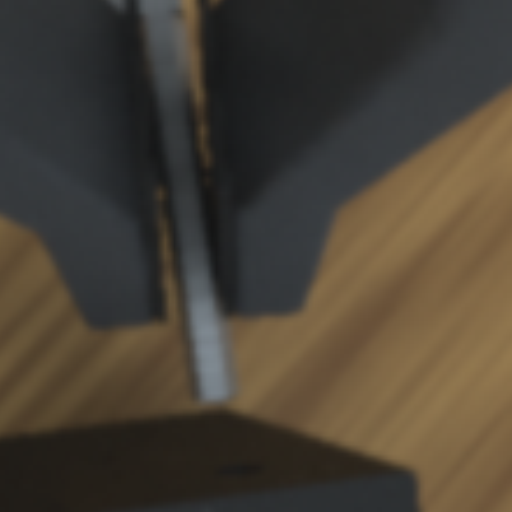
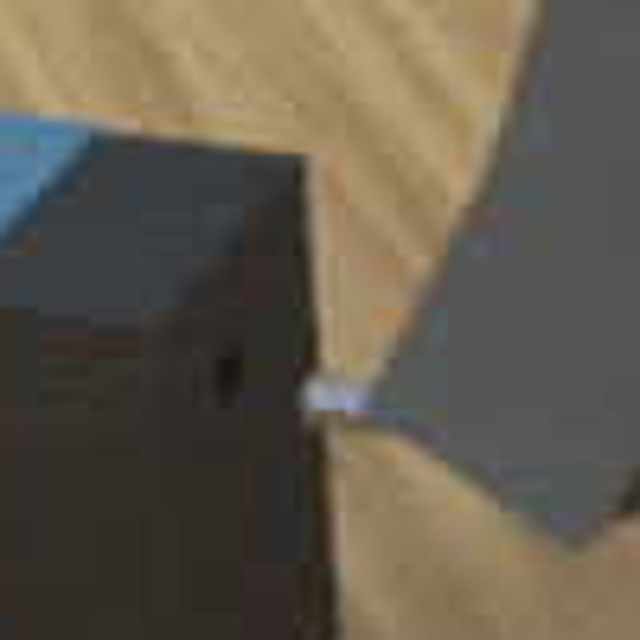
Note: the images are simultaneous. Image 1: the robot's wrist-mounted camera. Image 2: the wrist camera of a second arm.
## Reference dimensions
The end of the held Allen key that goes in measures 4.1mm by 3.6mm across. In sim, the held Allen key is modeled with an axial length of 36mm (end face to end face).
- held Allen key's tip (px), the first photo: (215, 399)
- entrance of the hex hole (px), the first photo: (239, 469)
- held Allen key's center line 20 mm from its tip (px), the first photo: (180, 164)
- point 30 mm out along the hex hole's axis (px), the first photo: (208, 111)
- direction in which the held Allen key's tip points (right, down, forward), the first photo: [0.15, 0.99, -0.01]
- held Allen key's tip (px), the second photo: (309, 401)
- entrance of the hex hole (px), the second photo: (229, 373)
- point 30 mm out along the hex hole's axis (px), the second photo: (620, 428)
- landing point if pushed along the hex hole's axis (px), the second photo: (235, 391)
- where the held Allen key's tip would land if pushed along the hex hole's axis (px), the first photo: (221, 467)
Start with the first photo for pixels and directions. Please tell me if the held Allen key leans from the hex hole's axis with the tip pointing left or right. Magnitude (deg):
3° right
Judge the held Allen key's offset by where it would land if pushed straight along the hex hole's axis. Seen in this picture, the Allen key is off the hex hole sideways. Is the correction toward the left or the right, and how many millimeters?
Toward the right, 1.5 mm
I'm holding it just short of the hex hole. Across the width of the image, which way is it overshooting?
To the left.
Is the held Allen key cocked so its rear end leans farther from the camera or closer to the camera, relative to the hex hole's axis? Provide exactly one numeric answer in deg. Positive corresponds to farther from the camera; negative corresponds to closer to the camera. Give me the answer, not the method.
-1
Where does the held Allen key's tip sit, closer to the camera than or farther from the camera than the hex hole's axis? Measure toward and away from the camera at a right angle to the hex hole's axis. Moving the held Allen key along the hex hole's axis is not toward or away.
farther
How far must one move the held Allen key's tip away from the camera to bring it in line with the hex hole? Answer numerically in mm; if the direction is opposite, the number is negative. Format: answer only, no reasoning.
-1.5
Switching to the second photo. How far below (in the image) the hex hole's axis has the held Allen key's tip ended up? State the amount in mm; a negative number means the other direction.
1.2
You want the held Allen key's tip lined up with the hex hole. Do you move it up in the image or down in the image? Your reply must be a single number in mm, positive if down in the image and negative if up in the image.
-1.2
